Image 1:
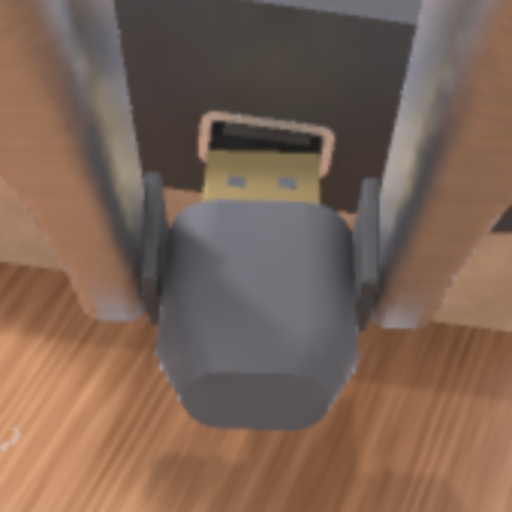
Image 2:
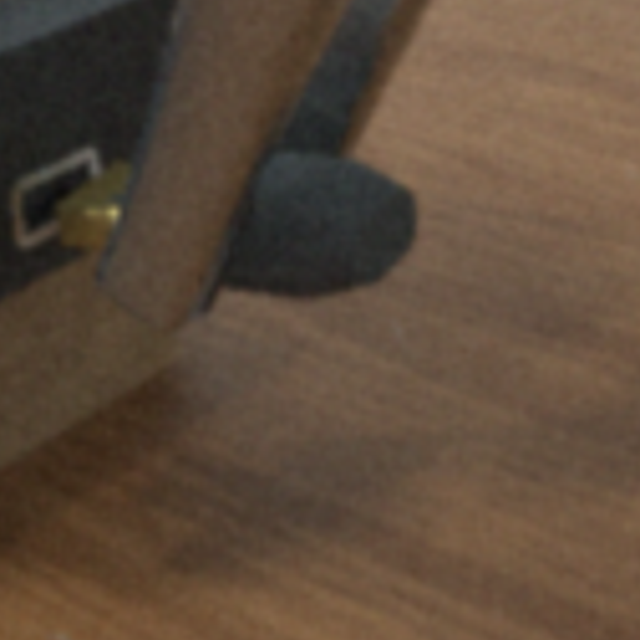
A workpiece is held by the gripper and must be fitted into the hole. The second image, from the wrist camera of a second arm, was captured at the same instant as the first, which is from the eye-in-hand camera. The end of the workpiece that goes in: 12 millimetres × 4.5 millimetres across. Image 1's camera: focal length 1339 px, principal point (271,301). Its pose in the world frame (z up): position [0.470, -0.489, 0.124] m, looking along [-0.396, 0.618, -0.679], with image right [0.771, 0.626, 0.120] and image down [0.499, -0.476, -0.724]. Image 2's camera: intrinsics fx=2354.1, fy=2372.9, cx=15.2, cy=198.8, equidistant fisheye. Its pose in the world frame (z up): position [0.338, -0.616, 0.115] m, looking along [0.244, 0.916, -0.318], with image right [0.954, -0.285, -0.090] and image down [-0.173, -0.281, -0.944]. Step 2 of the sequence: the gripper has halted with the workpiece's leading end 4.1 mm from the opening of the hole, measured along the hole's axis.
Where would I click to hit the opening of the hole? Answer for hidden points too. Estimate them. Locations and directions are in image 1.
(265,145)
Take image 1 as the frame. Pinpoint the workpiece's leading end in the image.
(262,168)
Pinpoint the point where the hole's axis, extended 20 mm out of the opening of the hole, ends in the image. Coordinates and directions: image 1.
(250,264)
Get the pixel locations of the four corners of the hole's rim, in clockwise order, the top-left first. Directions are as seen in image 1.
(211,118), (325,134), (318,171), (206,155)
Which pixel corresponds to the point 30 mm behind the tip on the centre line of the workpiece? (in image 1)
(257,362)
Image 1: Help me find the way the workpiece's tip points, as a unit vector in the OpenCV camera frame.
[0.01, -0.66, 0.75]
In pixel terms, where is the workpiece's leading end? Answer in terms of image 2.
(88,202)
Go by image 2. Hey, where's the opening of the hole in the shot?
(57,197)
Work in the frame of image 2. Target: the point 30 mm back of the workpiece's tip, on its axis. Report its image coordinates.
(342,230)
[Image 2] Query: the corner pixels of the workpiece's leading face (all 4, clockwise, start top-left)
(53,206), (115,160), (121,199), (60,246)
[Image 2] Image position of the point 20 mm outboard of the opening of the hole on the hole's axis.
(214,223)
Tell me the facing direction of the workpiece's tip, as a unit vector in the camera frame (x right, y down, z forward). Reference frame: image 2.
[-0.81, -0.09, 0.58]
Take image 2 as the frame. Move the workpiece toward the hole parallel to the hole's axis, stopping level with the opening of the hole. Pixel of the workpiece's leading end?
(57,197)
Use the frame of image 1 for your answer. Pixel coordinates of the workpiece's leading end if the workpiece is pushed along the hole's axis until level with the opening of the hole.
(265,145)
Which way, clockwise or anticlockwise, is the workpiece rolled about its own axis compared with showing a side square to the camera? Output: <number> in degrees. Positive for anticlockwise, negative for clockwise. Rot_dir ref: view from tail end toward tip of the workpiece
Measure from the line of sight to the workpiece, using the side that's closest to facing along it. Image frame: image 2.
27
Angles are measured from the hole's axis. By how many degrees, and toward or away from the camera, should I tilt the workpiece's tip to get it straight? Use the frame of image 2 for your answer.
2 degrees, away from the camera.
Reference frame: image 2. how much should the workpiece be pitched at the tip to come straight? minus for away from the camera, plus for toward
-2°
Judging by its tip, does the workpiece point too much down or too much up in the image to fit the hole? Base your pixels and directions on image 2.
down
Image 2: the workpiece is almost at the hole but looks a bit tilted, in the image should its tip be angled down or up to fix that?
its tip should be angled up.
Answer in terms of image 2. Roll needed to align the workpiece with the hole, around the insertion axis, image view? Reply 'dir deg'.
cw 5
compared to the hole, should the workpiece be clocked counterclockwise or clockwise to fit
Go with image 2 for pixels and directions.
clockwise
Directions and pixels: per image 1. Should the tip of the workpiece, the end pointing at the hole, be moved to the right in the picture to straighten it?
Yes
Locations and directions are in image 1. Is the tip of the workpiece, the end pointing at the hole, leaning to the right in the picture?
No
